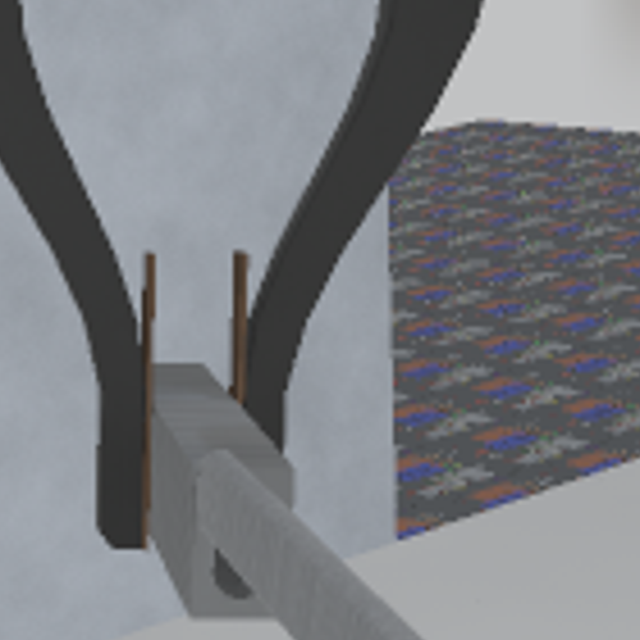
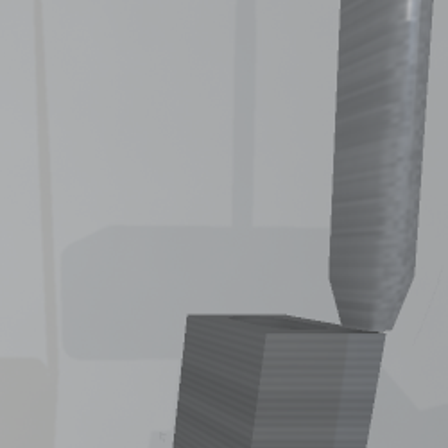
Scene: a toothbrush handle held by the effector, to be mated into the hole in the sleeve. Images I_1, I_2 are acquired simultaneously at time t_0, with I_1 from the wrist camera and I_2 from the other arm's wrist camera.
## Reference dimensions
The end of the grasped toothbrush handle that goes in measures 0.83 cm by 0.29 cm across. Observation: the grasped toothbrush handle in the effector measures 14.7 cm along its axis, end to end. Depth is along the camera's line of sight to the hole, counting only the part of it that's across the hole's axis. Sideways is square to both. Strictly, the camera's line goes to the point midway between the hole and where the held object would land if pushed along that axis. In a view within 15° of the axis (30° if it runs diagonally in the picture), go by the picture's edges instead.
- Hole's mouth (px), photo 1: (242, 545)
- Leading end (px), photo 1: (206, 481)
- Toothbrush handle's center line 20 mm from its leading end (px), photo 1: (263, 543)
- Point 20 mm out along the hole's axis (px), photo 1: (282, 606)
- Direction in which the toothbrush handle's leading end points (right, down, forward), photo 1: [-0.10, -0.31, 0.94]
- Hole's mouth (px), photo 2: (275, 322)
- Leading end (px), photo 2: (366, 328)
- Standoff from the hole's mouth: 0 mm
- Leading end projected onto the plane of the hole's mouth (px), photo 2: (365, 331)
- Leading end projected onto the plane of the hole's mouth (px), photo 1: (205, 480)

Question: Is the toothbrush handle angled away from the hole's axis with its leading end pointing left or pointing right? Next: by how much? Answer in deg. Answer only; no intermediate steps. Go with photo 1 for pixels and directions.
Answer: Left, 5°

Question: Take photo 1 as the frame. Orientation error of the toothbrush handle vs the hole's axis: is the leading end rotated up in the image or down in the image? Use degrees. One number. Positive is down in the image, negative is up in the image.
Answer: -2

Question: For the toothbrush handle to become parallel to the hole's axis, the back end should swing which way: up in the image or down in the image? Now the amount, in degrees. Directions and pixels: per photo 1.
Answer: Up, 2°

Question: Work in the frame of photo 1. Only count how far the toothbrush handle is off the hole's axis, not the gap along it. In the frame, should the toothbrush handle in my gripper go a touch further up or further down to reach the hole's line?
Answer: down

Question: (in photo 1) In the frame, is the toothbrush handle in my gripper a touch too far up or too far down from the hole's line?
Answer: up

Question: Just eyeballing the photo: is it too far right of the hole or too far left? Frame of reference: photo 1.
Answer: It's too far left.

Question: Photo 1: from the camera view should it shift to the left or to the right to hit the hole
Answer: to the right
